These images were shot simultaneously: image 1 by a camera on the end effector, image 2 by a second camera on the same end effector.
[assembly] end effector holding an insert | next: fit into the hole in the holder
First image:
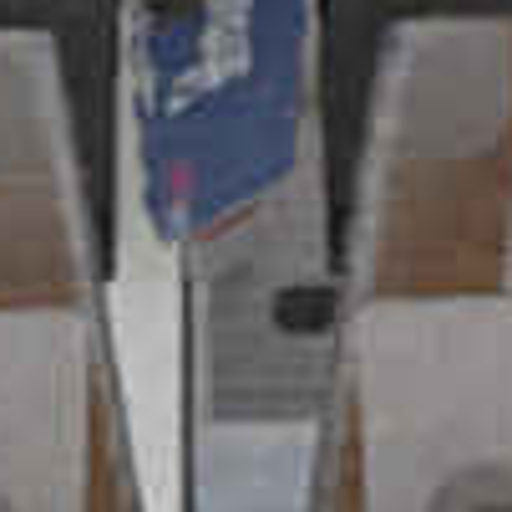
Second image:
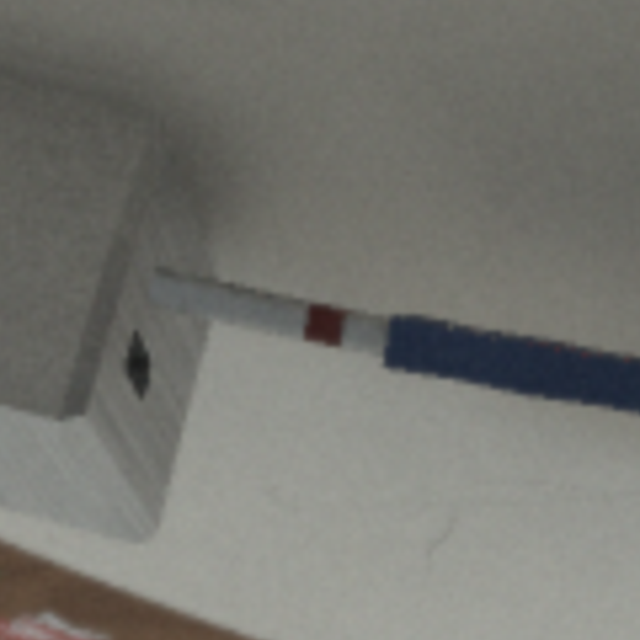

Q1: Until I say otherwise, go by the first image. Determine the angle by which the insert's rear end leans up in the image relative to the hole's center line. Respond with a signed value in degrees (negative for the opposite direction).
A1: 0.0
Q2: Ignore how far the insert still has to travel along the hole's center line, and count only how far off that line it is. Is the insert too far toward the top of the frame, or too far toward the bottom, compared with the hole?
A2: Too far toward the top
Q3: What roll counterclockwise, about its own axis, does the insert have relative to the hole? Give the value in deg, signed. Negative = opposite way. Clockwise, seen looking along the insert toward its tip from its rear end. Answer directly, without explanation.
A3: 26.4
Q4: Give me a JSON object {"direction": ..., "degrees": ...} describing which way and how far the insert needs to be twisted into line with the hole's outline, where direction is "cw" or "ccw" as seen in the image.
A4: {"direction": "cw", "degrees": 26.4}
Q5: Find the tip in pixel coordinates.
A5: [222, 253]
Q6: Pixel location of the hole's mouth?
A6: [315, 308]
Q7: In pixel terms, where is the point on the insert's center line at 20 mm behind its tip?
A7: [220, 163]
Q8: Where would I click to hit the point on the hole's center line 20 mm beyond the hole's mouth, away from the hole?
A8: [324, 223]
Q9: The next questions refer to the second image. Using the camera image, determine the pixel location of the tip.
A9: [162, 287]
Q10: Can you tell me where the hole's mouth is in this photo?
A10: [139, 365]
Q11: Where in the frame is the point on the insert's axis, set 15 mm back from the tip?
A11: [391, 338]
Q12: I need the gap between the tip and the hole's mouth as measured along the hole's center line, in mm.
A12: 2.1
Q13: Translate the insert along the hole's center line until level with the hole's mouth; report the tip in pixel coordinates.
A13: [130, 279]
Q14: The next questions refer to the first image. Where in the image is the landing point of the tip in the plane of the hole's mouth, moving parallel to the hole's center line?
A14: [222, 262]
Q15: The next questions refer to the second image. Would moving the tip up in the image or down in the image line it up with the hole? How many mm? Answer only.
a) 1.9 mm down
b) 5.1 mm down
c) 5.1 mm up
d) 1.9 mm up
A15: b
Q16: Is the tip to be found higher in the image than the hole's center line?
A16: Yes
